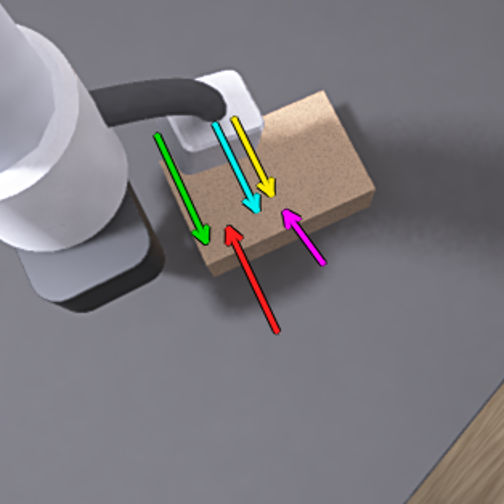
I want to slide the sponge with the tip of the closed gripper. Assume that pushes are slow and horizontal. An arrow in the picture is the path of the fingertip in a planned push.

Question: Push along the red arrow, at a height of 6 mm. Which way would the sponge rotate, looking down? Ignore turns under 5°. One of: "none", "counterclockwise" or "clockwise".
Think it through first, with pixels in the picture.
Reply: The push goes from [276, 331] to [228, 228].
In the picture, it goes mostly up.
The center of mass is at [268, 184]. Projected to the push's height, it's at [268, 190].
The push's line passes left of the center of mass.
Pushing up, left of the center of mass, turns it clockwise.
Answer: clockwise
